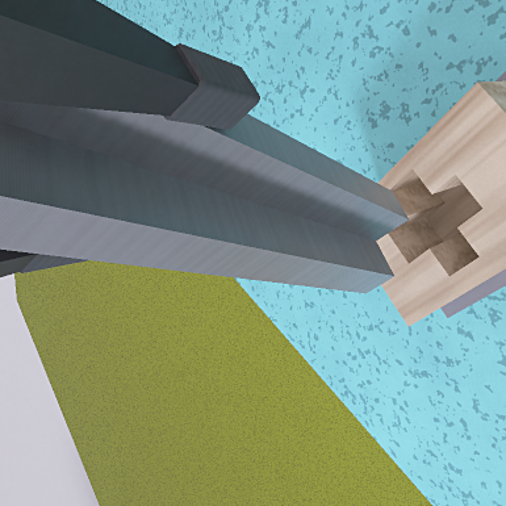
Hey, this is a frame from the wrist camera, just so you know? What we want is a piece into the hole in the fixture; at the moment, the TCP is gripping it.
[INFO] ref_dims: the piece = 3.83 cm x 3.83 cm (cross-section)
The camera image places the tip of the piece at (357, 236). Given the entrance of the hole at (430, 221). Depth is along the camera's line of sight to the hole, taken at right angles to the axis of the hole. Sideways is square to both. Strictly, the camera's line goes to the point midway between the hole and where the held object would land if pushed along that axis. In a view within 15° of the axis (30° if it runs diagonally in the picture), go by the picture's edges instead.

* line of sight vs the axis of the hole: 34°
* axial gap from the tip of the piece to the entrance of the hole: 42.1 mm
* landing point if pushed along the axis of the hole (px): (423, 212)

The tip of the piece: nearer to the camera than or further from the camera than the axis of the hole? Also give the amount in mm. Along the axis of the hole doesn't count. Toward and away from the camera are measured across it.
1.1 mm further

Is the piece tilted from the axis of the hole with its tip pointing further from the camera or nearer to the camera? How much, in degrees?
19° further

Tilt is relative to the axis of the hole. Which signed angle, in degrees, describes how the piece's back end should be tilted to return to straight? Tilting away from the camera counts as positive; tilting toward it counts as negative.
+19°

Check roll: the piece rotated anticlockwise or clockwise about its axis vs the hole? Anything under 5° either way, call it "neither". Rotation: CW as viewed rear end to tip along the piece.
neither
